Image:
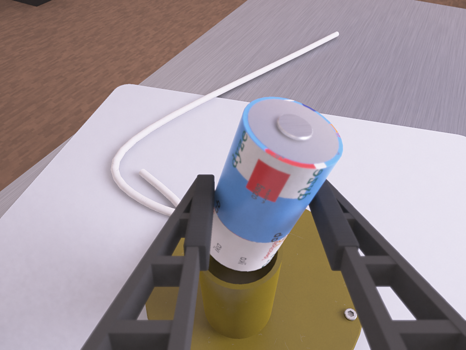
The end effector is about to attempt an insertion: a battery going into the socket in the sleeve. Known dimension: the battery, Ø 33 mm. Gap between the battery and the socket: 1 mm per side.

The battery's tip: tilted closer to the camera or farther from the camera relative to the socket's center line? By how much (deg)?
closer, 1 degree

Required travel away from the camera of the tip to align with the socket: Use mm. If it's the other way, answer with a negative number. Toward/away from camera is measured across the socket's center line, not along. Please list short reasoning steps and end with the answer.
Tip at (239, 236), socket at (239, 247)
Gap along the axis ≈ 10.7 mm
Pushed straight in, it lands at (239, 249)
Its miss has a component of 1.5 px closer to the camera
Scale that way ≈ 1.93 px/mm
Offset = 1.5 / 1.93 = 0.8 mm
Answer: 0.8

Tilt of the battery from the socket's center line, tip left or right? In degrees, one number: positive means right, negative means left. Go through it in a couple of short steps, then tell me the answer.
Tip at (239, 236)
50 mm back along its center line: (281, 153)
If it were straight, that would be at (241, 151)
The difference has a component of 40.0 px right
At about 3.06 px/mm, that's 40.0 / 3.06 = 13.1 mm
Its rear end leans asin(13.1 / 50) = 15° that way, so its tip points left
Answer: -15
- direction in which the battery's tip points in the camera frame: [-0.26, 0.67, 0.70]
